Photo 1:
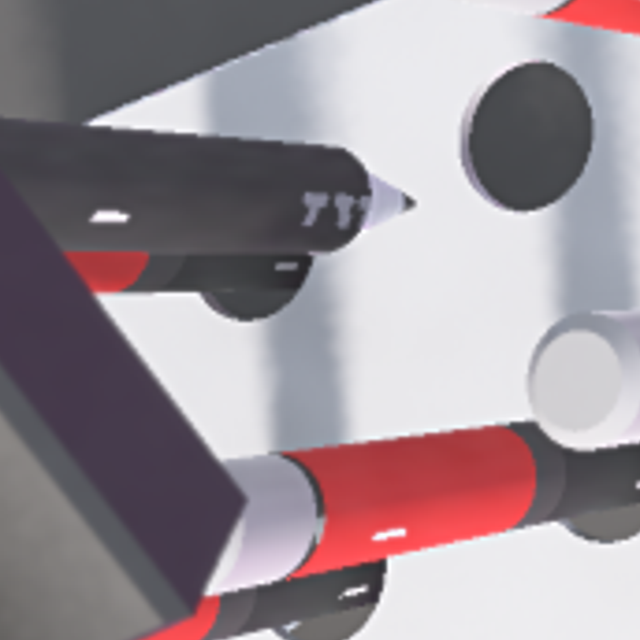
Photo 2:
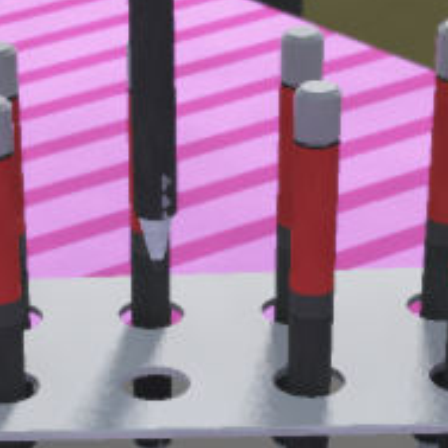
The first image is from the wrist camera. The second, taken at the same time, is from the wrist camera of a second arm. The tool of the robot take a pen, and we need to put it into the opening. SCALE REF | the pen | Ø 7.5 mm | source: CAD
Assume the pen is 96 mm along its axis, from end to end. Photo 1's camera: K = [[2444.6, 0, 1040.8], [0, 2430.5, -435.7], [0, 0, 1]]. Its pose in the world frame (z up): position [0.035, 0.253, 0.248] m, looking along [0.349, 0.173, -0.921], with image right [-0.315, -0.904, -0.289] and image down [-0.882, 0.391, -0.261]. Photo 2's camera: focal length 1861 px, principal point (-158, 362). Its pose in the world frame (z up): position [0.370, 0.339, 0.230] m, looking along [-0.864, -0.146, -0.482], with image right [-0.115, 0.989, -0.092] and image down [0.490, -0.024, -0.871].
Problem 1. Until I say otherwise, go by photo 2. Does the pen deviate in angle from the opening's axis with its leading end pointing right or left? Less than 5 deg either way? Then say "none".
none
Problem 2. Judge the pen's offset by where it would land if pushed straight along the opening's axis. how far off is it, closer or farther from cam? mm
farther, 6.0 mm
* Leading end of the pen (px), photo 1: (411, 203)
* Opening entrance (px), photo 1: (525, 135)
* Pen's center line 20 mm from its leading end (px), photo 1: (257, 196)
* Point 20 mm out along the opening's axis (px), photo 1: (397, 123)
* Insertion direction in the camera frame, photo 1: [0.29, 0.26, 0.92]
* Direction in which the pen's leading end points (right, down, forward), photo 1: [0.28, 0.27, 0.92]
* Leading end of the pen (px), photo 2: (157, 272)
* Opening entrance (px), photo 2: (155, 383)
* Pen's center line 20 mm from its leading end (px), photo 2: (154, 168)
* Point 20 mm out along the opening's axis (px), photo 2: (154, 284)
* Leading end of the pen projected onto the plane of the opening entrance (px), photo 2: (158, 366)
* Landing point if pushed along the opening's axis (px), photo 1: (535, 208)
